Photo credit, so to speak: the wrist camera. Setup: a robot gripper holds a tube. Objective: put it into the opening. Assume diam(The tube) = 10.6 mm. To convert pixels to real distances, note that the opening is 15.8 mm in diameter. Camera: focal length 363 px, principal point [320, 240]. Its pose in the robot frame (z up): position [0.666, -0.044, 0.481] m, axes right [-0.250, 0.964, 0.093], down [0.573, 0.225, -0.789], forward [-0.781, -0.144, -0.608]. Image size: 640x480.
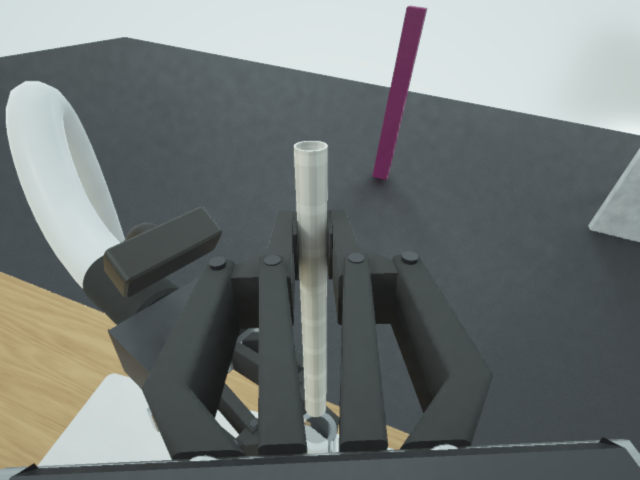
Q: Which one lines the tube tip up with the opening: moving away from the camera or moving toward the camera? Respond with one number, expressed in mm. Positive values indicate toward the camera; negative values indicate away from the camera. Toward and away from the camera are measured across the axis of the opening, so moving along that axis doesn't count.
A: -2

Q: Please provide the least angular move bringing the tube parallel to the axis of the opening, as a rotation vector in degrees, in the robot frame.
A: [0, 0, 0]

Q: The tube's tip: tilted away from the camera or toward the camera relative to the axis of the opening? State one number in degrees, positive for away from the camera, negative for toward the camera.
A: 0.0

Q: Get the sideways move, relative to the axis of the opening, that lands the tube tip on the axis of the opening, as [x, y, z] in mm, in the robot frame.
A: [-2.3, -0.5, -0.2]

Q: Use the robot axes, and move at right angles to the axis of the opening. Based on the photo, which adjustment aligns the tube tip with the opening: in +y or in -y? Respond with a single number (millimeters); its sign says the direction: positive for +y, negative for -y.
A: -1
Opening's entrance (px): [316, 429]
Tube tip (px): [315, 407]
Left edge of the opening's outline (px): [302, 429]
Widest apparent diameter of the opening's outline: 29 px
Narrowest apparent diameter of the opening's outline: 28 px
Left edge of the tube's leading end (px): [305, 407]
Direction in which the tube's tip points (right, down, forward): [0.01, 0.85, 0.53]
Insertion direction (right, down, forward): [0.01, 0.85, 0.53]
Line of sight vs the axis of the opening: 30.3°
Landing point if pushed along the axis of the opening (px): [316, 433]
